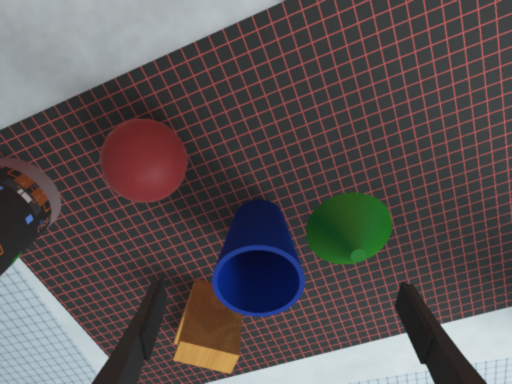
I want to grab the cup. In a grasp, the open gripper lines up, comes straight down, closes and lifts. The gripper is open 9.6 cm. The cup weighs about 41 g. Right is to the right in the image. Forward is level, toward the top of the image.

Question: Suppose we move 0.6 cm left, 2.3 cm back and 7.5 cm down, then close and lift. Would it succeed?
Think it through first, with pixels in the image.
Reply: Open fingertips: [189, 234] and [340, 236]
Their height above the table: 6.7 cm
Way in: clear.
The fingers overlap it by 0.8 cm from their tips.
They only catch its edge, so the first finger pushes it aside.
Answer: No.

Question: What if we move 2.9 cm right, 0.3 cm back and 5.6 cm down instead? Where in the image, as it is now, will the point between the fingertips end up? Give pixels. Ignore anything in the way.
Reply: [327, 225]

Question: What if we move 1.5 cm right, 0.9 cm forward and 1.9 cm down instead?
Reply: [312, 247]
